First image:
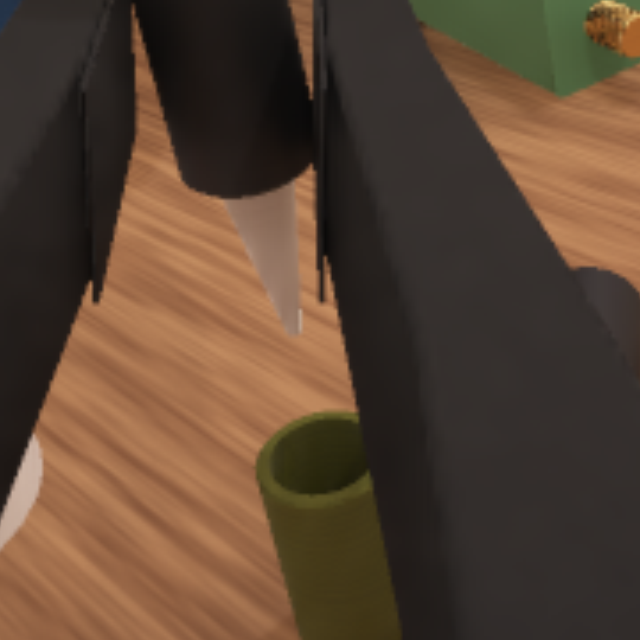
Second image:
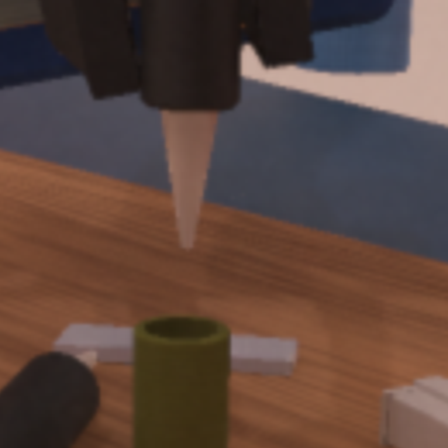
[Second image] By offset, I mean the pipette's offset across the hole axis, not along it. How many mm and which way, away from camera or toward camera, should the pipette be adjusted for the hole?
4.5 mm away from the camera.
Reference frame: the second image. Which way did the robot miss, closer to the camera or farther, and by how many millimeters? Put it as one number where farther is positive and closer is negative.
-4.5 mm
